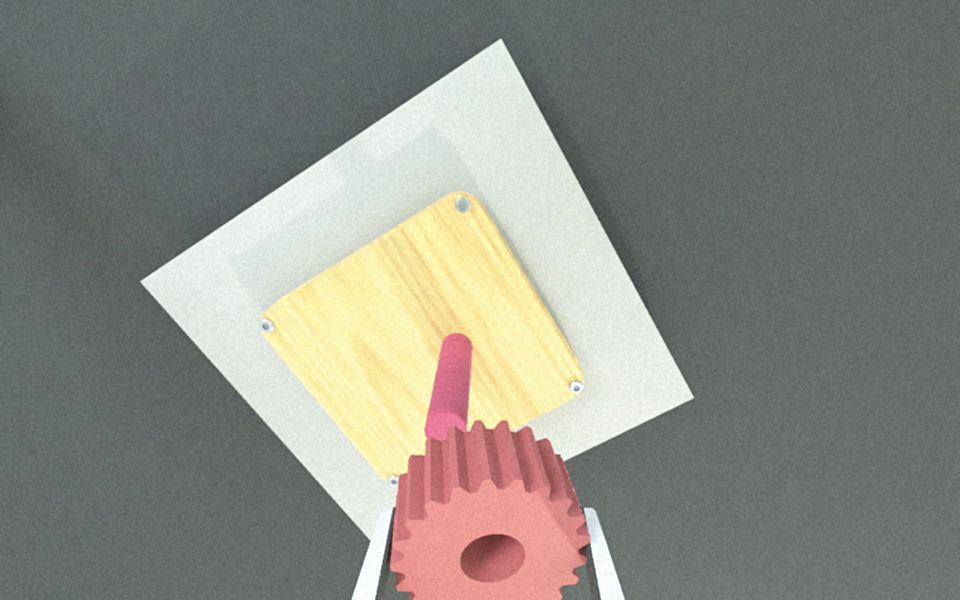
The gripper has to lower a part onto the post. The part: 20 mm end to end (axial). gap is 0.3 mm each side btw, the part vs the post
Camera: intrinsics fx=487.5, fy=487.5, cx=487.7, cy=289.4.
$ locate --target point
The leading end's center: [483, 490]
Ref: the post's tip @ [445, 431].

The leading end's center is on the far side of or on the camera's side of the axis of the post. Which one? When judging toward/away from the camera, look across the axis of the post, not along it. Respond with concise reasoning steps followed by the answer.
Leading end at [483, 490], post at [445, 431]
Gap along the axis ≈ 32.6 mm
Pushed straight on, it lands at [484, 417]
Its miss has a component of 16.9 px towards the camera
Scale that way ≈ 2.66 px/mm
Offset = 16.9 / 2.66 = 6.4 mm
So: camera's side

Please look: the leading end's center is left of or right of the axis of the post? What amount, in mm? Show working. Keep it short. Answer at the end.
Leading end at [483, 490], post at [445, 431]
Gap along the axis ≈ 32.6 mm
Pushed straight on, it lands at [484, 417]
Its miss has a component of 37.4 px right
Scale that way ≈ 3.13 px/mm
Offset = 37.4 / 3.13 = 11.9 mm
So: 11.9 mm right

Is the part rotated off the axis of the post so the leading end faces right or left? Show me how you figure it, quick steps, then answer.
Leading end at [483, 490]
10 mm back along its center line: [487, 522]
If it were straight, that would be at [482, 521]
The difference has a component of 4.9 px right
At about 4.24 px/mm, that's 4.9 / 4.24 = 1.2 mm
Its back end leans asin(1.2 / 10) = 7° that way, so its leading end points left
So: left

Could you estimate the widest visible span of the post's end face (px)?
43

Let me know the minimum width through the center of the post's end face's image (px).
36

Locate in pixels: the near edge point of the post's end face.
[446, 412]

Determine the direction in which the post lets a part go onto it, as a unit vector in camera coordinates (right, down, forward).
[0.00, -0.33, 0.94]
